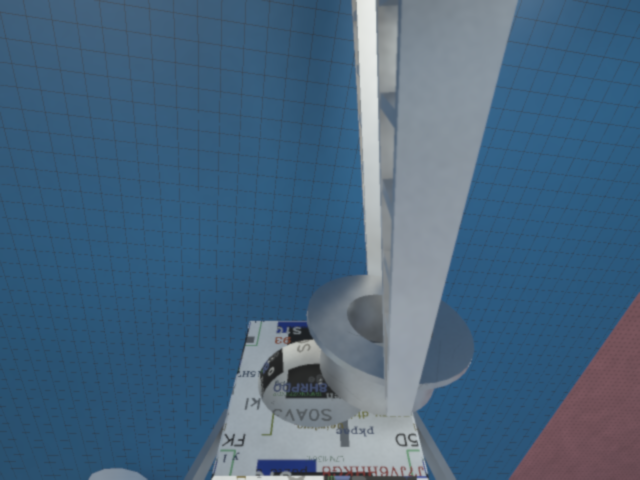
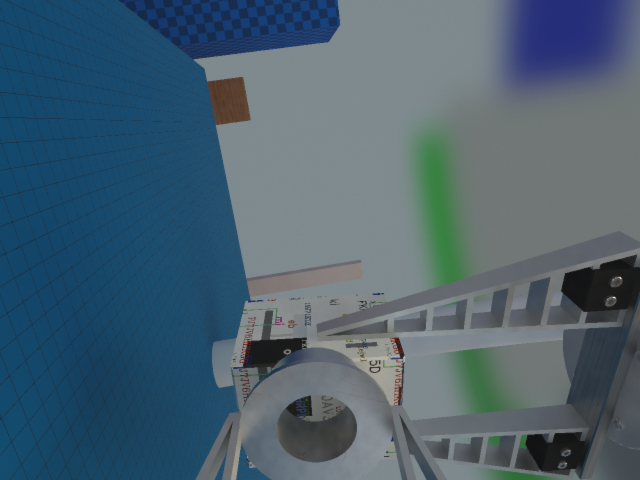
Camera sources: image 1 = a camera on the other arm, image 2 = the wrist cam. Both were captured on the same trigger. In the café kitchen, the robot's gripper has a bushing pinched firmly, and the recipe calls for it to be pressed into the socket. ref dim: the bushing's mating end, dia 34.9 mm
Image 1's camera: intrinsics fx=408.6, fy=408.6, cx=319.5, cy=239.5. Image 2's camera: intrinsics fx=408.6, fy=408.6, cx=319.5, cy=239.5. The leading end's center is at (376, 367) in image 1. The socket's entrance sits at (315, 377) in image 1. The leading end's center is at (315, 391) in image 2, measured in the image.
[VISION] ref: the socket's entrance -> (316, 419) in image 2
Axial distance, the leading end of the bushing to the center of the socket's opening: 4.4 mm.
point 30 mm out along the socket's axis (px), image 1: (315, 297)
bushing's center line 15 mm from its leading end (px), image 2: (316, 422)
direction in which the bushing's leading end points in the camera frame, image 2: [-0.03, -0.27, 0.96]
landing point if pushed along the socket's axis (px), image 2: (315, 382)
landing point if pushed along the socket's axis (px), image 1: (375, 378)
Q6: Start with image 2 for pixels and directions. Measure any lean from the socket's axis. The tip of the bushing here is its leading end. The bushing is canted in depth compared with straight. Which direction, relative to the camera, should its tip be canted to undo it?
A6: Toward the camera
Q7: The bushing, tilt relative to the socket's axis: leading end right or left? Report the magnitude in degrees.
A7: 0°
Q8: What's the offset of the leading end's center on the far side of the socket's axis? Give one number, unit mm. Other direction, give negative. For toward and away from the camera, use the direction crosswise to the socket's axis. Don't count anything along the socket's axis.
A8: -18.3
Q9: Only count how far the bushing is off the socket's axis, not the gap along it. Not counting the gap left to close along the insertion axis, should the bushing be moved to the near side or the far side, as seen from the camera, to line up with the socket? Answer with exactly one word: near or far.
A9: far
